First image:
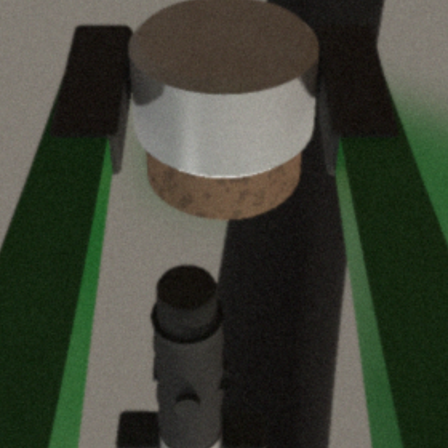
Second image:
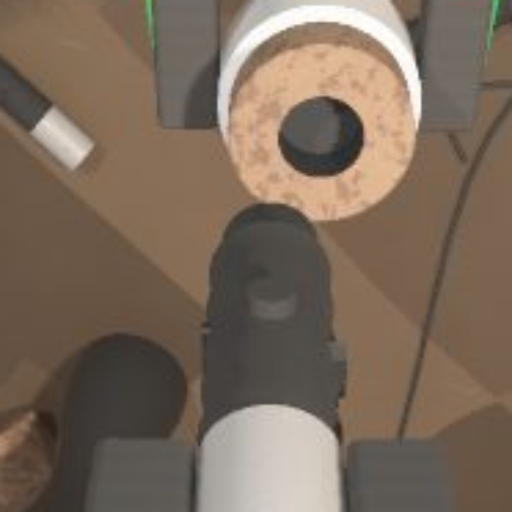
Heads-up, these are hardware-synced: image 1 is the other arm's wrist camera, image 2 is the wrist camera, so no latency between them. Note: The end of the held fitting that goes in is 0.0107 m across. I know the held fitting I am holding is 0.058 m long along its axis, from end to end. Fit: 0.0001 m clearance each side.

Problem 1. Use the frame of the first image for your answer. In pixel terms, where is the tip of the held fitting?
[186, 285]
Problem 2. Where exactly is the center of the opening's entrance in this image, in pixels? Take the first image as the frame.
[223, 169]
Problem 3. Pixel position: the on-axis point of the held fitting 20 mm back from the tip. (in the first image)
[188, 361]
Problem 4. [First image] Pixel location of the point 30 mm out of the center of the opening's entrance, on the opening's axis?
[223, 303]
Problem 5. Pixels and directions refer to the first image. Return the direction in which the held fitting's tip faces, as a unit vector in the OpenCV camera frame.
[0.00, -0.85, -0.52]
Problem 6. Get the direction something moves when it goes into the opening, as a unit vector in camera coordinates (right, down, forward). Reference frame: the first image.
[0.00, -0.85, -0.52]
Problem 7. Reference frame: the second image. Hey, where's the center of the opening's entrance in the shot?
[321, 138]
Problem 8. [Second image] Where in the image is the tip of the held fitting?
[270, 243]
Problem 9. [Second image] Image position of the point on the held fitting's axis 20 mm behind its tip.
[270, 342]
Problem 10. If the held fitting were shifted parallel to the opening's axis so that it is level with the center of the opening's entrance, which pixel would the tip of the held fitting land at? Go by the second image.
[270, 141]
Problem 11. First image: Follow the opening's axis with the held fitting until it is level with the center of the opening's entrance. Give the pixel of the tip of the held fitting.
[182, 167]
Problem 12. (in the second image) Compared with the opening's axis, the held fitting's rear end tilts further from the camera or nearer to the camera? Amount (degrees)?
0°
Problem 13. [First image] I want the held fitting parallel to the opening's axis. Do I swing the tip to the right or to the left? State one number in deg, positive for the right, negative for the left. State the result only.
0
